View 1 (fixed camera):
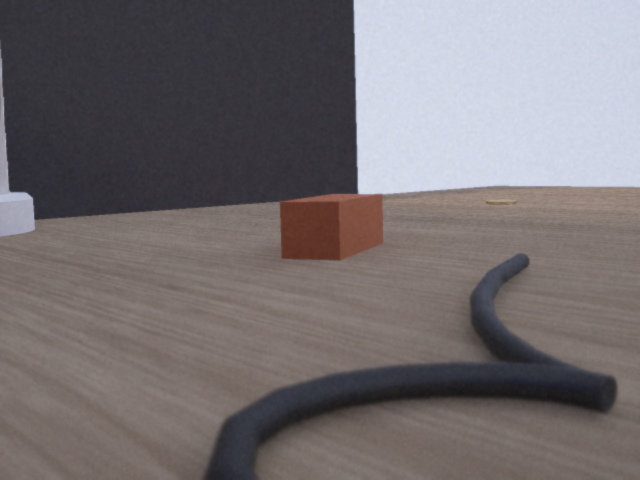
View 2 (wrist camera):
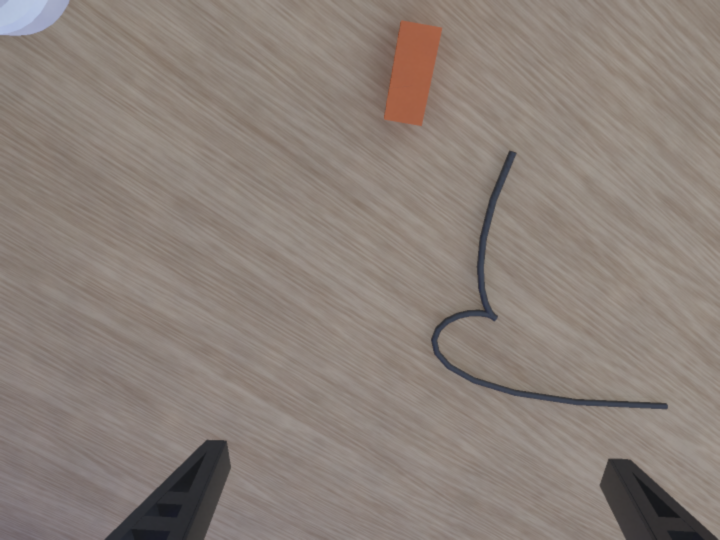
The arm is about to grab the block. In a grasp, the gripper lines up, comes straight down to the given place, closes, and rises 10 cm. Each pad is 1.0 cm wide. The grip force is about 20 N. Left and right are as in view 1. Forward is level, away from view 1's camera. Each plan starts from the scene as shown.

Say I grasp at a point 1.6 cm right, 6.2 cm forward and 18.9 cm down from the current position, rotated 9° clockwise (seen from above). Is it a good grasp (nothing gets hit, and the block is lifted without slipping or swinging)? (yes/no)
yes

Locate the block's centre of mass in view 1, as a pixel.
(335, 224)

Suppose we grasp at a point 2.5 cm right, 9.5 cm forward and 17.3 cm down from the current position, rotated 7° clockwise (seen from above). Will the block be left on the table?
Yes

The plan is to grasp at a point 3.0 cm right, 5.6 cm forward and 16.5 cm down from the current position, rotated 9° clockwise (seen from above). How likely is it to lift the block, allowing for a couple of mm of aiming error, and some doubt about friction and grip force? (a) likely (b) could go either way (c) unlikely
c

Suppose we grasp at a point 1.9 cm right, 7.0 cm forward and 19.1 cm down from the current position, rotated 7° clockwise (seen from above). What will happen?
It's held firmly, and lifts cleanly.

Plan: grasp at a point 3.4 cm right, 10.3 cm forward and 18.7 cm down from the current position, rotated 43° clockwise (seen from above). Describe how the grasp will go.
It slips out as the fingers close.

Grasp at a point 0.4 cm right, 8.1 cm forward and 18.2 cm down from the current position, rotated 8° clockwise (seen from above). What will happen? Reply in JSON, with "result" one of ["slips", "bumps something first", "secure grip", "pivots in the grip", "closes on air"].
{"result": "secure grip"}

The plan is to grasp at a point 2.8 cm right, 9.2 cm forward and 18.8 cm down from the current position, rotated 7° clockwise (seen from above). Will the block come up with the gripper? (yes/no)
yes
